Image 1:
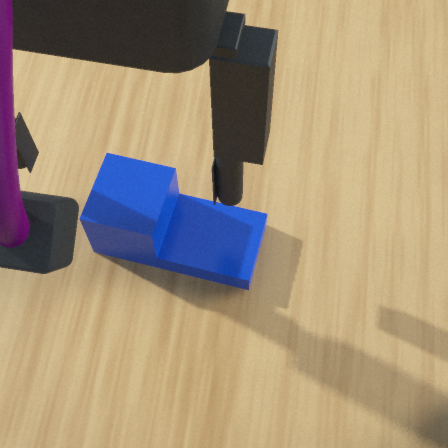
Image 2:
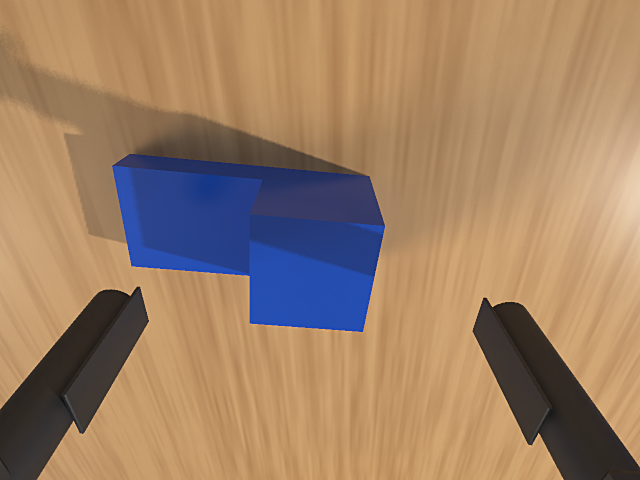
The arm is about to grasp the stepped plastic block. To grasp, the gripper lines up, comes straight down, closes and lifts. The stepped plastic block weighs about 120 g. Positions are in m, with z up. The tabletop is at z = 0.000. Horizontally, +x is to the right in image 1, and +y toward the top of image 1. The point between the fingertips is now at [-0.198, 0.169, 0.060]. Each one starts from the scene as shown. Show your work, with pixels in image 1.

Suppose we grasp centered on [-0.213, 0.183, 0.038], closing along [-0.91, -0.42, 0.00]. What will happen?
Open fingertips: [21, 210] and [186, 145]
Their height above the table: 0.038 m
Way in: clear.
The fingers overlap it by 0.007 m from their tips.
They meet a corner or a slope.
That's too steep for friction to hold.
Answer: It slips out as the fingers close.

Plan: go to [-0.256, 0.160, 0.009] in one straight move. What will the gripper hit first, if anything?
Path of the gripper's tip: [124, 178] to [41, 233]
Height above the table: 0.060 m to 0.009 m
After 0.043 m, a finger hits the stepped plastic block at [162, 205].
Answer: The stepped plastic block

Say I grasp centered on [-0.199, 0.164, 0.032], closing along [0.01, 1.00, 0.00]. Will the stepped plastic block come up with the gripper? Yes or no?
Open fingertips: [122, 292] and [135, 136]
Their height above the table: 0.032 m
Way in: clear.
The fingers overlap it by 0.014 m from their tips.
Width at the pads: 0.049 m
Once gripped, the pads press on it about 10° from head-on.
Weight: about 120 g
Center of mass: [158, 220], 0.016 m horizontally from the middle of where it's gripped
The pads can hold that.
Answer: Yes

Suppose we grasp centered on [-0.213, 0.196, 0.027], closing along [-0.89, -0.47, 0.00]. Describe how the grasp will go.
Open fingertips: [30, 202] and [186, 134]
Their height above the table: 0.027 m
Way in: clear.
The fingers overlap it by 0.018 m from their tips.
They meet a corner or a slope.
That's too steep for friction to hold.
Answer: It slips out as the fingers close.

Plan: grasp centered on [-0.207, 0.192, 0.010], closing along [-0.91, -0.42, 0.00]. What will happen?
Open fingertips: [45, 219] and [198, 158]
Their height above the table: 0.010 m
Way in: clear.
The fingers overlap it by 0.035 m from their tips.
They meet a corner or a slope.
That's too steep for friction to hold.
Answer: It slips out as the fingers close.
